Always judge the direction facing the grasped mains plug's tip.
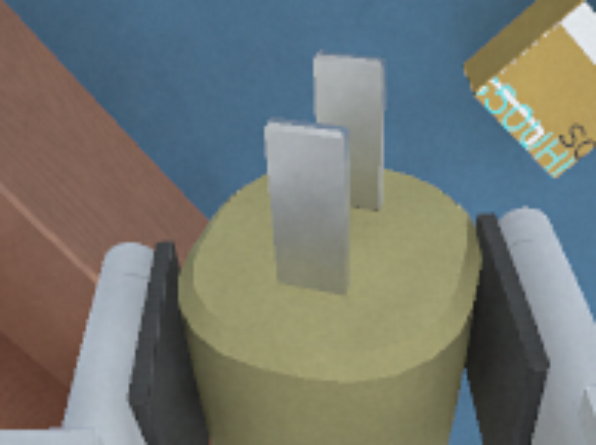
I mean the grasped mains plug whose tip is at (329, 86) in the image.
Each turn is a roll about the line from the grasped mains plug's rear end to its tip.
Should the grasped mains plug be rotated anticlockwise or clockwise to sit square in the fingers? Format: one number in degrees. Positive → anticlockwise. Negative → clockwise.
20
